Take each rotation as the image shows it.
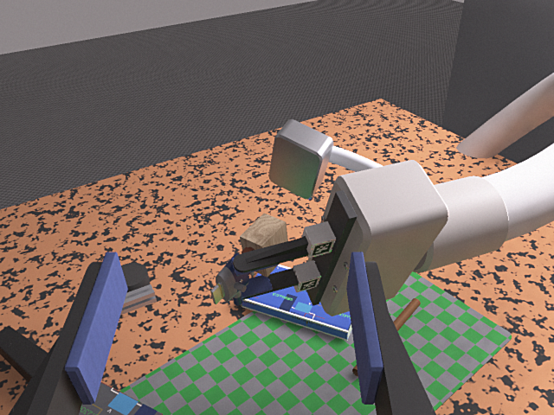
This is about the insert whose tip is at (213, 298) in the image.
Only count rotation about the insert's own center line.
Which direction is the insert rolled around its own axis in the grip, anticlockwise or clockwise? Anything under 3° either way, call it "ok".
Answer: anticlockwise
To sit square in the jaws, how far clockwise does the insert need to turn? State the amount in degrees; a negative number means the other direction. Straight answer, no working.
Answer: 18
